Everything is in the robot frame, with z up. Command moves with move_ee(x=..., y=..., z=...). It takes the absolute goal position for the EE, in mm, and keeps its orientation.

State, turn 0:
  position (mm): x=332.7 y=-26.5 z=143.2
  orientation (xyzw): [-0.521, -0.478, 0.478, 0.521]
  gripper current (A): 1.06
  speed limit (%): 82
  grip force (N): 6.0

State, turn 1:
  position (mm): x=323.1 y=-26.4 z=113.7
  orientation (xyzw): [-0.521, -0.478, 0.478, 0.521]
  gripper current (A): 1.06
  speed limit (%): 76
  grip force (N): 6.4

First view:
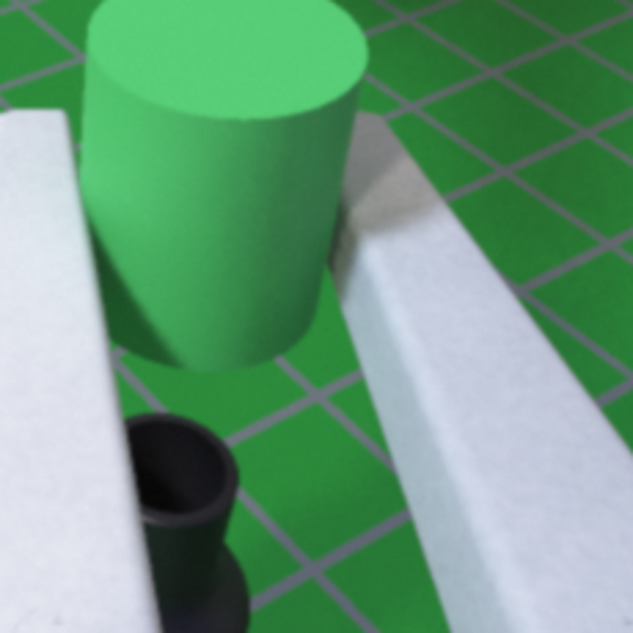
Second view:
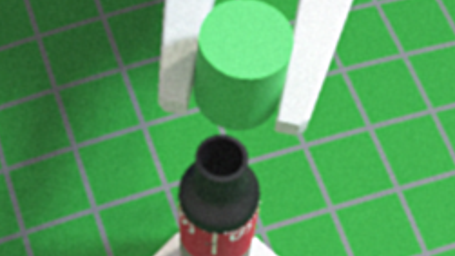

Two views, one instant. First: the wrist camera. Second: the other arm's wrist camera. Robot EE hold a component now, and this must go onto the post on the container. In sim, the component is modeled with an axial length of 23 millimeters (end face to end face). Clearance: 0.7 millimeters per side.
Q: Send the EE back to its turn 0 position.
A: move_ee(x=332.7, y=-26.5, z=143.2)
